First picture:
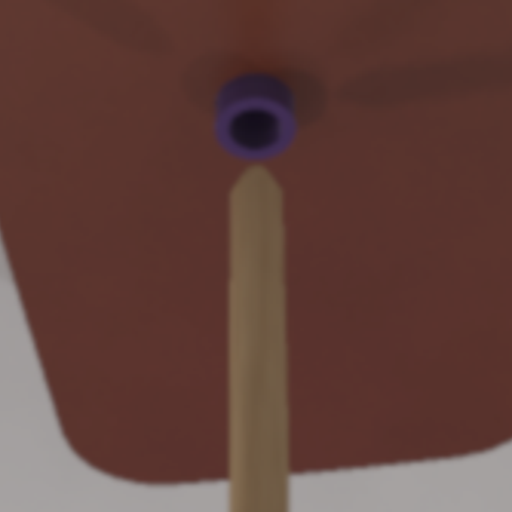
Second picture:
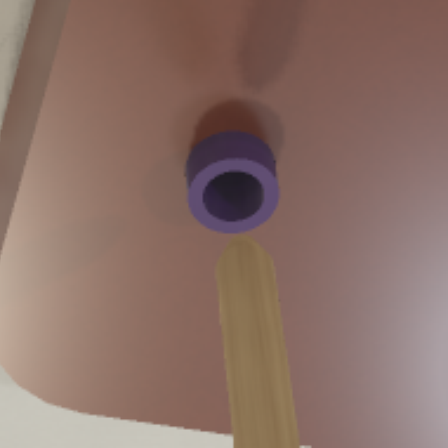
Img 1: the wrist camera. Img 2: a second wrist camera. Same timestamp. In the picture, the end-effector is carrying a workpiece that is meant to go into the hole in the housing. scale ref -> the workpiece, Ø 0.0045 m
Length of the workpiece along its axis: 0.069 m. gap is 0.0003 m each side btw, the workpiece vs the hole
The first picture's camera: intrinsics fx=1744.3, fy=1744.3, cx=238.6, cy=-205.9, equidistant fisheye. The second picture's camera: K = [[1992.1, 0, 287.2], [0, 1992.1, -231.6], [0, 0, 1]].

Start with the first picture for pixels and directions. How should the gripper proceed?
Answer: It's lined up and straight, so guide it straight in.
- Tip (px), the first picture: (256, 175)
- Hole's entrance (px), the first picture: (255, 129)
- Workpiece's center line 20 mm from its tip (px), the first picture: (258, 337)
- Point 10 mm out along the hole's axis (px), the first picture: (256, 201)
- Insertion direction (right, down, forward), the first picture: [0.00, -0.48, 0.88]
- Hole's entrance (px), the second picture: (233, 196)
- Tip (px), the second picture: (241, 245)
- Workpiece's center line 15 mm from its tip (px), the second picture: (258, 381)
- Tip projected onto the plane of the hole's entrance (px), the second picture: (236, 196)
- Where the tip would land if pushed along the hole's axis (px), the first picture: (255, 131)
